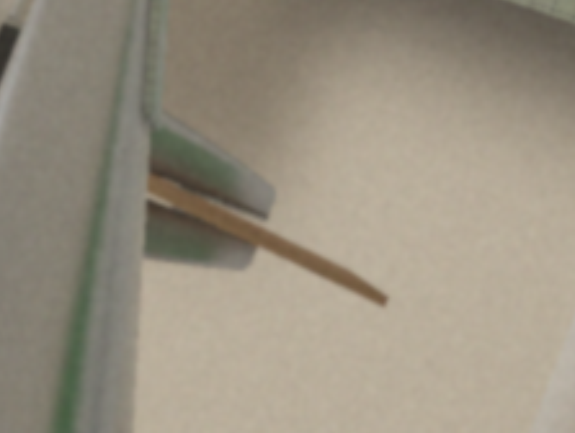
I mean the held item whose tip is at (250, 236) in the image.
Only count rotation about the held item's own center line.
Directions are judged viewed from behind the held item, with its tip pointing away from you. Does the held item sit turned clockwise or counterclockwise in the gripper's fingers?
counterclockwise
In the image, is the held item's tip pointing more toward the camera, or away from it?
toward
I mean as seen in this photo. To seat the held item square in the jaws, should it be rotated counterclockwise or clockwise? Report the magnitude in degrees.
counterclockwise, 5 degrees
